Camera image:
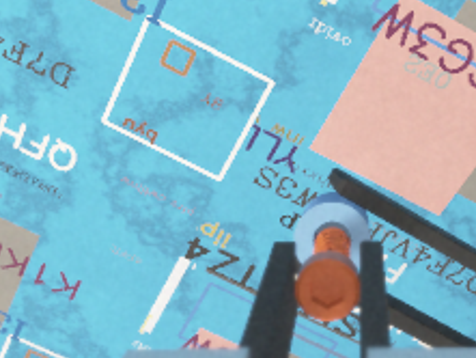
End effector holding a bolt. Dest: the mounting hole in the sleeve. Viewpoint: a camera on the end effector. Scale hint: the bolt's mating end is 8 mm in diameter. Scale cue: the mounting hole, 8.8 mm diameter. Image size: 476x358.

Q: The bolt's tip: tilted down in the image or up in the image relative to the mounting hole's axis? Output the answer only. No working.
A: Up

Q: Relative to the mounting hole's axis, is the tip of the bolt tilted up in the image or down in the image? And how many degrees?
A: Up, 6.6°

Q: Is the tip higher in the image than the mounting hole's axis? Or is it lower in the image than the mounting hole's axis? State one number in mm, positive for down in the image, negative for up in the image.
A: 0.3

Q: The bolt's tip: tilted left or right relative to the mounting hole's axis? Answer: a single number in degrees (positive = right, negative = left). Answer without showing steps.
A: 0.2
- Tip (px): [332, 243]
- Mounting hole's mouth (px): [332, 240]
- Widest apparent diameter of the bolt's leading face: 34 px
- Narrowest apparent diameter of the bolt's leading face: 33 px
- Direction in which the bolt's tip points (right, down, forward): [-0.01, -0.23, 0.97]
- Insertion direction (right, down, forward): [-0.02, -0.11, 0.99]

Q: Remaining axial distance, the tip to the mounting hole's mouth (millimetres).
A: Hard to tell from nearly end-on: about 0 to 5 mm. A side view would settle it.
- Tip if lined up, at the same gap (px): [332, 242]
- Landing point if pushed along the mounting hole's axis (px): [333, 242]
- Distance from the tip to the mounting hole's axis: 0.4 mm
